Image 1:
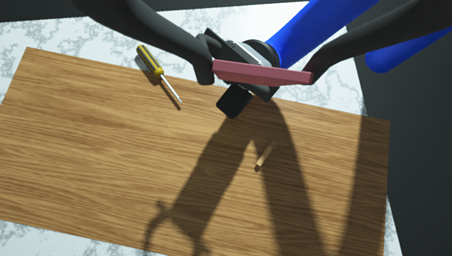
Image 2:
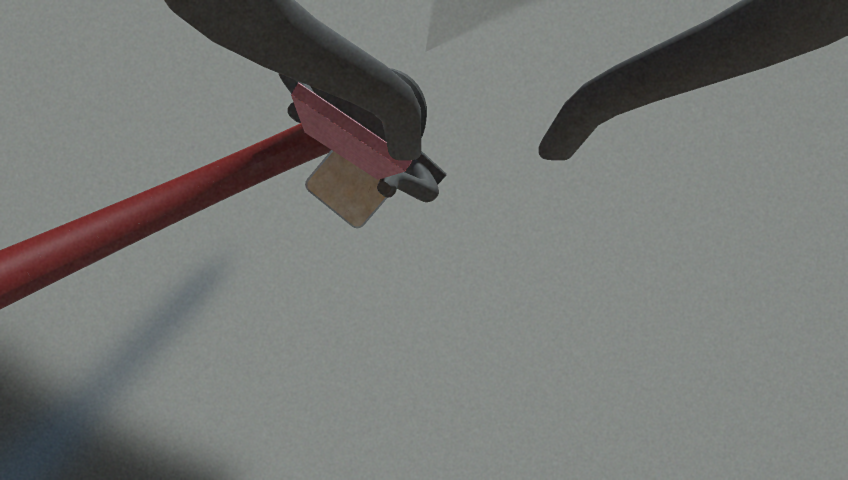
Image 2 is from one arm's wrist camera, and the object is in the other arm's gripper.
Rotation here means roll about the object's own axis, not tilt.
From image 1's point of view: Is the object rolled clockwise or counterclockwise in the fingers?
Clockwise

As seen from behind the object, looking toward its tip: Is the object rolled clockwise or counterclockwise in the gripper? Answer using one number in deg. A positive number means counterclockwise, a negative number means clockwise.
-7.5

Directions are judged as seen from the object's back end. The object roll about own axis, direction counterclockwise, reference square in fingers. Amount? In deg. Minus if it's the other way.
-7.5

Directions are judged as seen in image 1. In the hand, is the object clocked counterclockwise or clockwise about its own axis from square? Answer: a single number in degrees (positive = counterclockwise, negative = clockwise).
-7.5
